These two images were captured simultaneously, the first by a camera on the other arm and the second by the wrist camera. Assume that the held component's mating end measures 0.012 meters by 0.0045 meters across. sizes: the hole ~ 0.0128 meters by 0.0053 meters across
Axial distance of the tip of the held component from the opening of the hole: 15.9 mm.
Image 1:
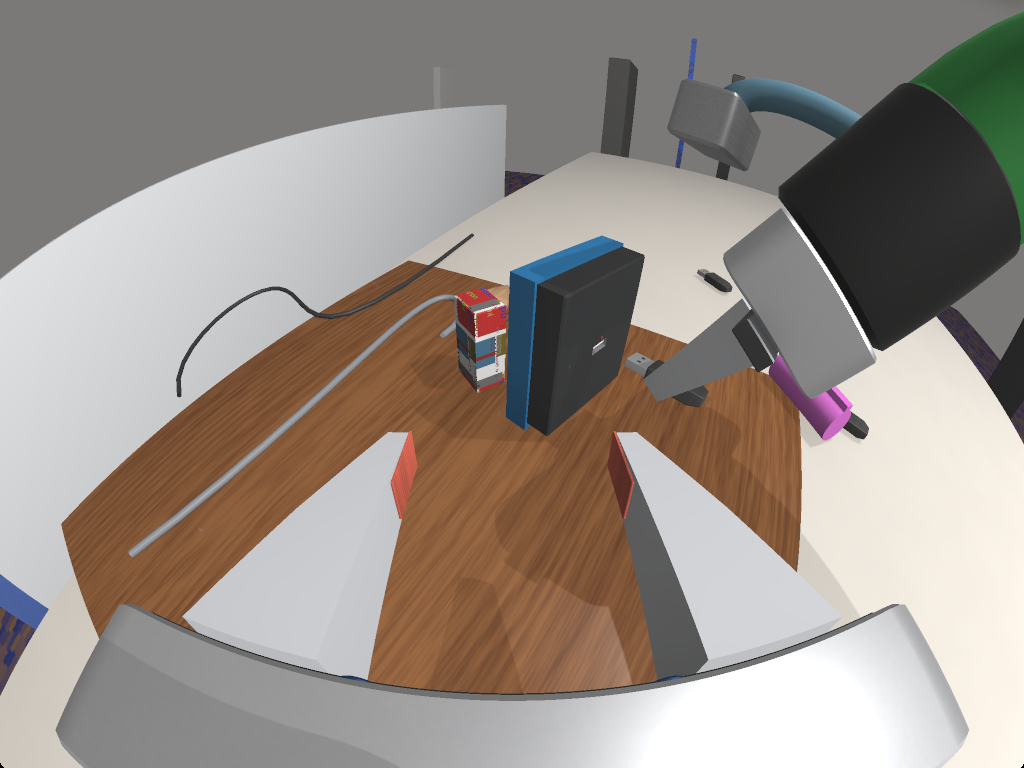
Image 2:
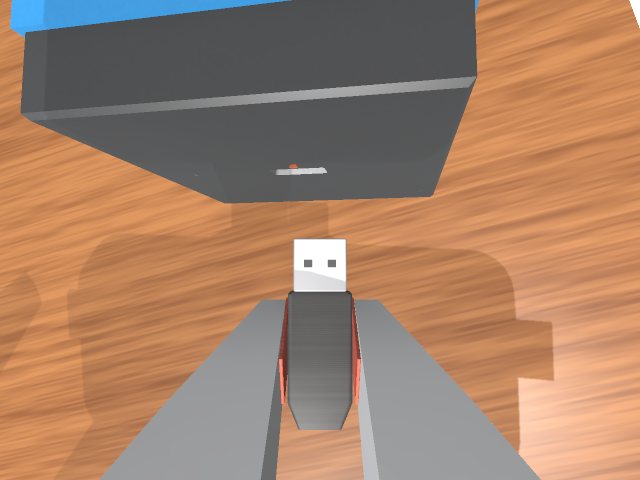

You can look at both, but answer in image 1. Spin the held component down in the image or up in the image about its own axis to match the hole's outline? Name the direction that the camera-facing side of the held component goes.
Down
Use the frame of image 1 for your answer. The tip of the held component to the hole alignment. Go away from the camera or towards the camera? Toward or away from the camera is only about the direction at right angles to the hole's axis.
Towards
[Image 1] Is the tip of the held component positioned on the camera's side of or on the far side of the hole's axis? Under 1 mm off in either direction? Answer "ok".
Far side
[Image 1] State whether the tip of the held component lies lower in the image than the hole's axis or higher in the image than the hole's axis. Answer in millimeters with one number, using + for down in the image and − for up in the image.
-1.7
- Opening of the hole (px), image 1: [599, 346]
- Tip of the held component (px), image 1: [630, 358]
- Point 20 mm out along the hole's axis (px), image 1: [633, 364]
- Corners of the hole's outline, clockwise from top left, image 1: [593, 347], [607, 337], [605, 345], [591, 355]
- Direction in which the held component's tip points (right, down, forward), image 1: [-0.72, -0.47, 0.51]
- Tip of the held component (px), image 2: [319, 239]
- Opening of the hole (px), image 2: [299, 171]
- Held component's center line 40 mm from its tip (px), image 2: [319, 416]
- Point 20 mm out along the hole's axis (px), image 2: [298, 256]
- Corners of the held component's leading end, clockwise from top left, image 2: [293, 238], [346, 238], [345, 240], [294, 240]
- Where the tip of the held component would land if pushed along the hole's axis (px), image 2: [319, 172]
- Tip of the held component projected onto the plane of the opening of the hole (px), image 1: [604, 344]
